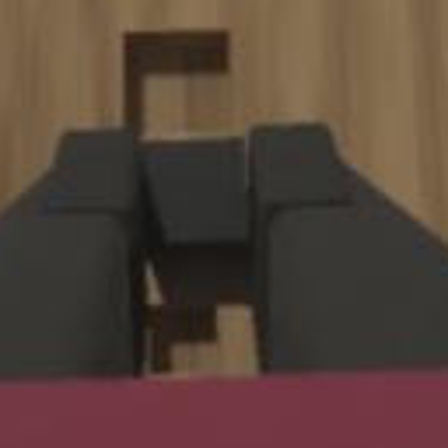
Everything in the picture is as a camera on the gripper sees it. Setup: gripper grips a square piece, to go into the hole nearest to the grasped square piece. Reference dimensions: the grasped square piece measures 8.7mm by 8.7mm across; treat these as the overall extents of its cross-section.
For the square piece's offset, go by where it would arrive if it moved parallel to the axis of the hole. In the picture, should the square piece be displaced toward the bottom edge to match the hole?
Yes

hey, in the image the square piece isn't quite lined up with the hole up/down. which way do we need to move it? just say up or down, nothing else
down

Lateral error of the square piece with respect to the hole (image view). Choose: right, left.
Right

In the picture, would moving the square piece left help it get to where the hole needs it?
Yes

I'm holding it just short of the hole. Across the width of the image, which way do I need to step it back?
To the left.

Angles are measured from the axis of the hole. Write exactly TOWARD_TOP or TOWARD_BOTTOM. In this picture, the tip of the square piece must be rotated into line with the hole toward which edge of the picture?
TOWARD_TOP

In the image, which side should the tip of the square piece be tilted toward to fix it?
Left

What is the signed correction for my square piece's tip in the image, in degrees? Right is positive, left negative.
-2.5°

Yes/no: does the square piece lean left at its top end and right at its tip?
yes
